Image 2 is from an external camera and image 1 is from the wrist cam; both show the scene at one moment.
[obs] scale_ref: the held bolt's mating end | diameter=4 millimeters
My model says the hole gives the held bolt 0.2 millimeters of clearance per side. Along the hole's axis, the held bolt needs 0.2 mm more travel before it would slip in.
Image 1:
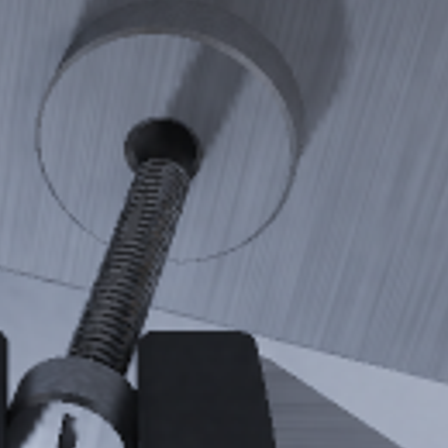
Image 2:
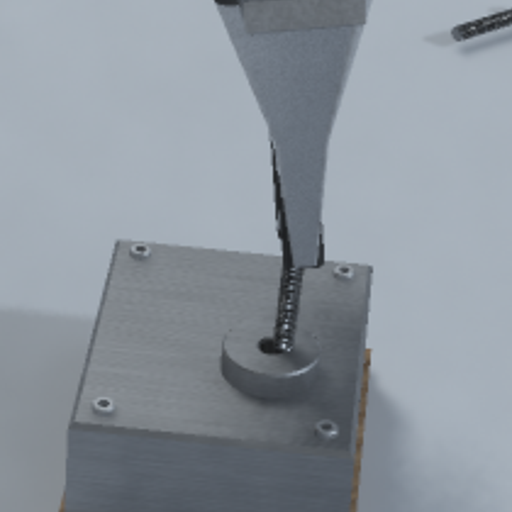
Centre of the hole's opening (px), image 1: (163, 152)
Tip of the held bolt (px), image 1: (162, 181)
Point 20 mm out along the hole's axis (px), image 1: (103, 312)
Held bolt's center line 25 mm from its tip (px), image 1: (81, 405)
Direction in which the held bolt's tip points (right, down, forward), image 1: [0.23, -0.59, 0.77]
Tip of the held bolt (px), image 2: (283, 345)
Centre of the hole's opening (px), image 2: (271, 346)
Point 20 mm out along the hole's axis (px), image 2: (279, 252)
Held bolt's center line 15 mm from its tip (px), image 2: (291, 275)
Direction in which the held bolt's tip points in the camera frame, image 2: [-0.11, 0.92, 0.39]
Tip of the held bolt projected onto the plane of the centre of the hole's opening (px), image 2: (283, 346)
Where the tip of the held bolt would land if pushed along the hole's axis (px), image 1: (162, 179)
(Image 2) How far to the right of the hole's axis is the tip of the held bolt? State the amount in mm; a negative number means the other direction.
+2
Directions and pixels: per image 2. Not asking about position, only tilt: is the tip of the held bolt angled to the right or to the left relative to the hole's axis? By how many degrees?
Left, 2°
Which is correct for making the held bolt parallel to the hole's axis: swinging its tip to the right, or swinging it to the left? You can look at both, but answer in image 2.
Right
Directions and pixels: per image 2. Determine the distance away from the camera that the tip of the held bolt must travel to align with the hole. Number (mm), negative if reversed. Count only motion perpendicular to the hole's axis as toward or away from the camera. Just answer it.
0
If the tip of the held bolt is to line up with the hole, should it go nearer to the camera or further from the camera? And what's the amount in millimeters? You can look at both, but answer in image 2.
0 mm
